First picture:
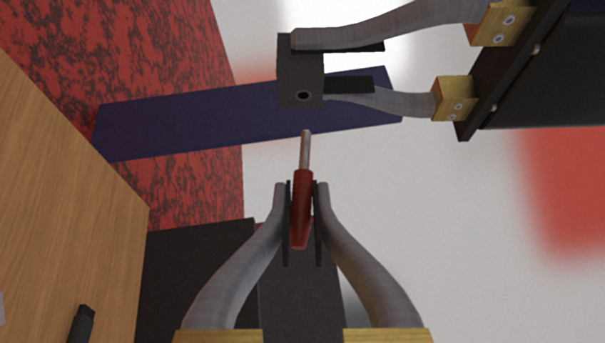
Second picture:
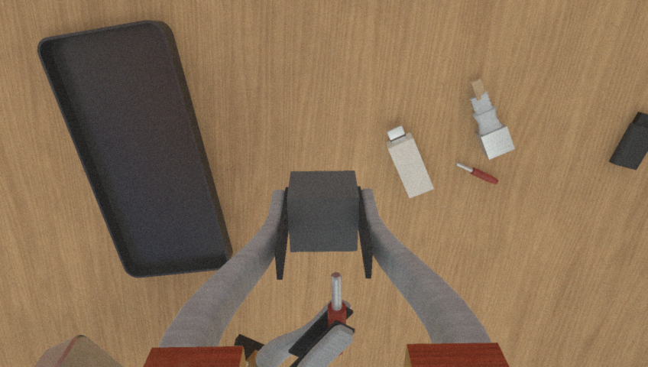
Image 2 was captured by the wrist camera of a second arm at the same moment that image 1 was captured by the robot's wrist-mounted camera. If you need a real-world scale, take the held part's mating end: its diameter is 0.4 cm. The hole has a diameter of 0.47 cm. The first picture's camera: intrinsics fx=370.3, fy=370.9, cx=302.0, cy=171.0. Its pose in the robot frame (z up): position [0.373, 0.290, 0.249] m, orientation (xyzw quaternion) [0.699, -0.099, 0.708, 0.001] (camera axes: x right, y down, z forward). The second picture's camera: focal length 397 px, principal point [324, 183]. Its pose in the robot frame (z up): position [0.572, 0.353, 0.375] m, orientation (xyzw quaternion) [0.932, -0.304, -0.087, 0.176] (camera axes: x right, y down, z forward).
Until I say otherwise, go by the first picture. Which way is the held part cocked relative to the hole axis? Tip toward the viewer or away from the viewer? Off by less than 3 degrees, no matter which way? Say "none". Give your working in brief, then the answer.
If it were straight, the held part would be seen about 56° from end-on
It's seen about 57° from end-on
Its tail end leans 57 - 56 = 1° away from the viewer, so its tip points toward the viewer
Answer: none

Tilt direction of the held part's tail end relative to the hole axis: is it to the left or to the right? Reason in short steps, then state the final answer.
Tip at [306, 131]
30 mm back along its center line: [301, 203]
If it were straight, that would be at [307, 203]
The difference has a component of 6.1 px to the left
At about 2.84 px/mm, that's 6.1 / 2.84 = 2.1 mm
Its tail end leans asin(2.1 / 30) = 4° that way, so its tip points to the right
Answer: left

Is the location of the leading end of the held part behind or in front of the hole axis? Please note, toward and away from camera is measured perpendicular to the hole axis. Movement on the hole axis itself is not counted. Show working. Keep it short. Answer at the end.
The first picture: tip at [306, 131], hole at [303, 95]
The second picture: tip at [336, 274], hole at [330, 237]
Let g be the gap along the axis, d the offset away from the first picture's camera, and s the offset to the right in the first picture
s ≈ 1.1 mm
In the first picture it looks 13.8 mm out along the axis: 0.77 g + 0.64 d = 13.8
In the second picture it looks 2.1 mm across the axis (right is positive): 1.0 d + 0.01 s = 2.1
Solving: g = 16.2 mm, d = 2.1 mm
Answer: behind
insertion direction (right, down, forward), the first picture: [-0.01, -0.88, 0.47]
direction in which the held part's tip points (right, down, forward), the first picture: [0.06, -0.89, 0.45]
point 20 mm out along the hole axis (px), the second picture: [330, 280]
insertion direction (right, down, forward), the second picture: [-0.01, -0.87, -0.49]
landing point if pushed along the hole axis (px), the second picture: [336, 239]
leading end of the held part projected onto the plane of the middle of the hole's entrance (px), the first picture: [306, 98]

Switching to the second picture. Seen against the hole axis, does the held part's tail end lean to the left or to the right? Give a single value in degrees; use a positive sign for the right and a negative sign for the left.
1

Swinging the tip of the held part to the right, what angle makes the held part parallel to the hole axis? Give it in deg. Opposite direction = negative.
1
